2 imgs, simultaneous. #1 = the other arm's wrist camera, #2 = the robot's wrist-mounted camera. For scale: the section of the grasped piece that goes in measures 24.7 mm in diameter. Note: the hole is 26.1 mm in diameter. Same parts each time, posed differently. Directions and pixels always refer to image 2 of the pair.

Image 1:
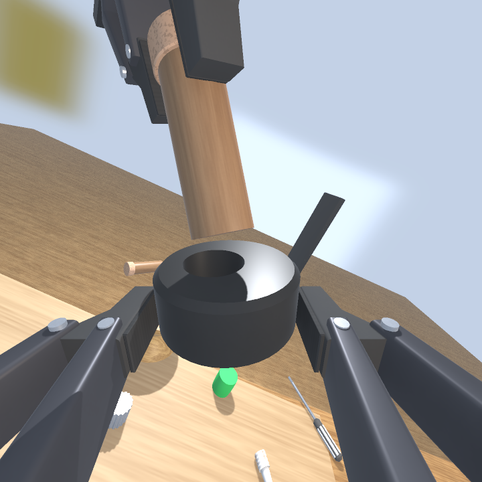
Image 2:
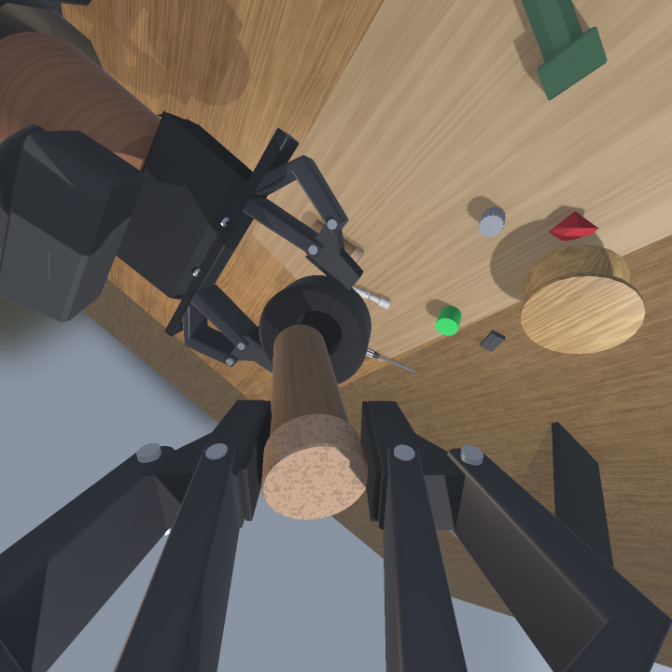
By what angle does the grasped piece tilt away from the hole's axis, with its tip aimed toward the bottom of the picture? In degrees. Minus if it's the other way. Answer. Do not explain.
-2.3
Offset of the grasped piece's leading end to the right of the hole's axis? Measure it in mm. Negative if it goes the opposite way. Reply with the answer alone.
-5.2
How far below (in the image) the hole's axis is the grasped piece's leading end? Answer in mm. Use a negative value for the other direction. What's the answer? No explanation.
1.5
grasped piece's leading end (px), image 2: (299, 347)
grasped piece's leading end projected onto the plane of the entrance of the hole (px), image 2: (307, 336)

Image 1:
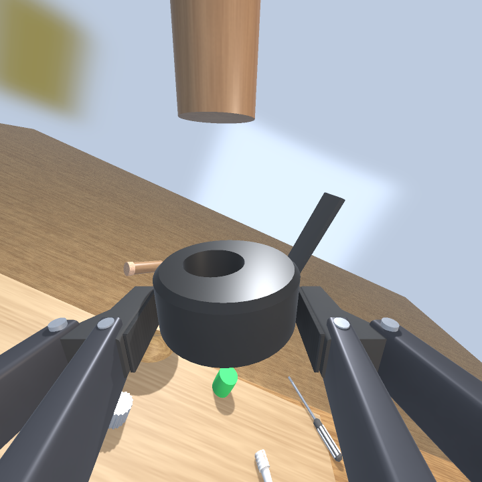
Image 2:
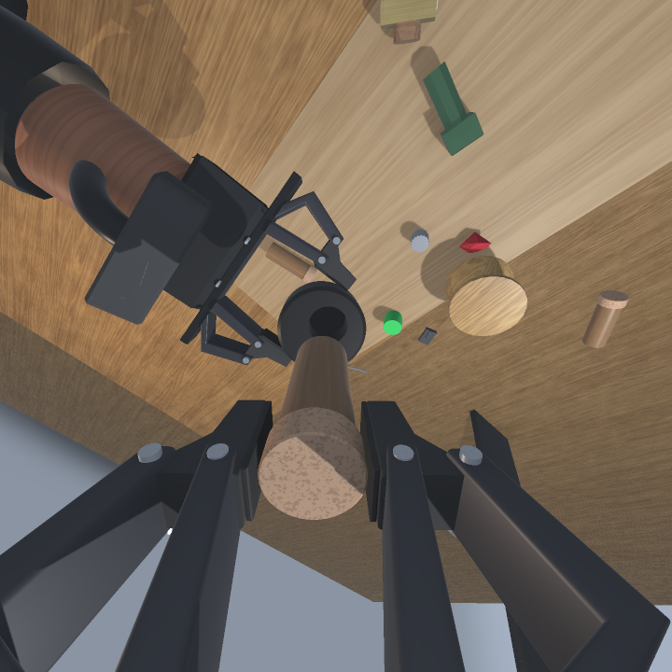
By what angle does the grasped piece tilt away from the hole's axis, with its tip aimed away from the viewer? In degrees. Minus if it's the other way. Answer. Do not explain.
0.6
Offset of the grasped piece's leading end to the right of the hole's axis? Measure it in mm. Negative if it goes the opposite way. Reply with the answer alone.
-5.1
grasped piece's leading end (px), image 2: (321, 359)
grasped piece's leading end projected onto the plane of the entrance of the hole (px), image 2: (320, 326)
